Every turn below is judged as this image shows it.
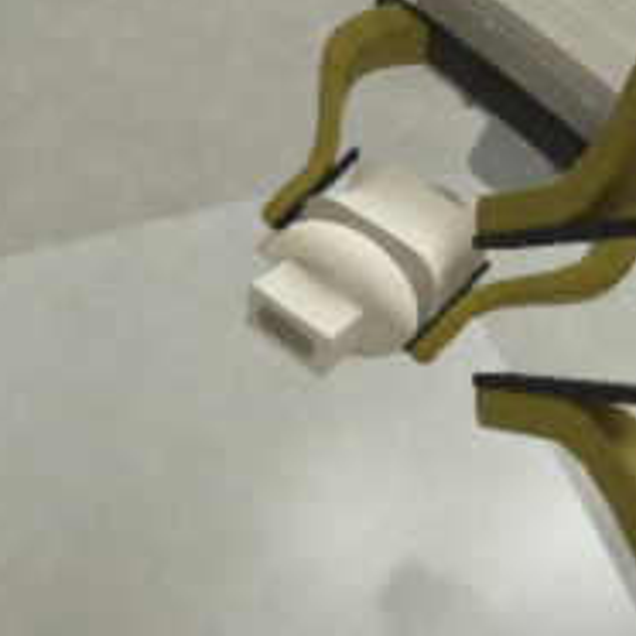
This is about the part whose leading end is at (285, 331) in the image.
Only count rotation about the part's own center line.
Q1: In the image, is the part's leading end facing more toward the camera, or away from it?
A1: Toward
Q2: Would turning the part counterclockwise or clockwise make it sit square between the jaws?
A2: Clockwise
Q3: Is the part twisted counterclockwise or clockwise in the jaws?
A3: Counterclockwise
